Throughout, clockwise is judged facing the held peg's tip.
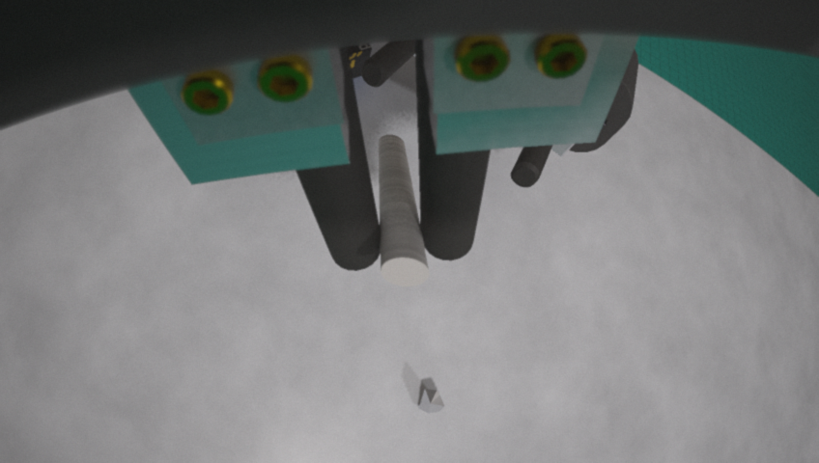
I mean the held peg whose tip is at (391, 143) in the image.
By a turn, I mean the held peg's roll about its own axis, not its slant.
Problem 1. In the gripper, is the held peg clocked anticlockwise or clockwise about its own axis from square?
Anticlockwise
